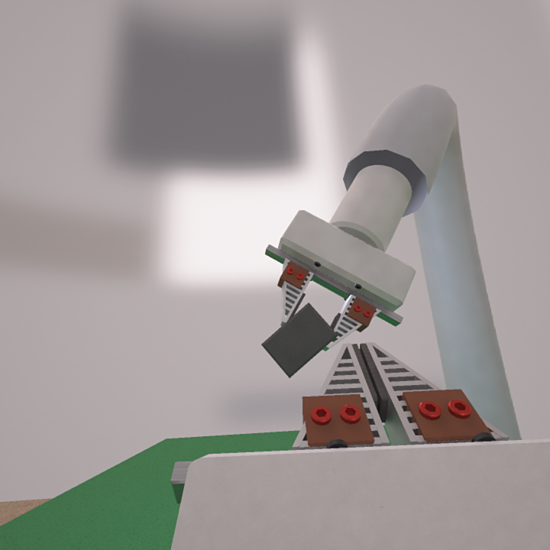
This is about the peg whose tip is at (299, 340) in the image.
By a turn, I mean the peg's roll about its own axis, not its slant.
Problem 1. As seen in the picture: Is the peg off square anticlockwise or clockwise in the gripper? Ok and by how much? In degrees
Clockwise, 19.1°
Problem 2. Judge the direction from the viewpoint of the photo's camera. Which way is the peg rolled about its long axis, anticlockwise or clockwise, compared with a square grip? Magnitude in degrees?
Clockwise, 19.1°
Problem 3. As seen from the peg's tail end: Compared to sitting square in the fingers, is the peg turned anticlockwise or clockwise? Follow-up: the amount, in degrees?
Anticlockwise, 19.1°
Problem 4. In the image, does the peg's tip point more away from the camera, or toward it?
Toward
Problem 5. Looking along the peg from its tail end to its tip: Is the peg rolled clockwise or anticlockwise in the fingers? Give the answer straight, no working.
Anticlockwise
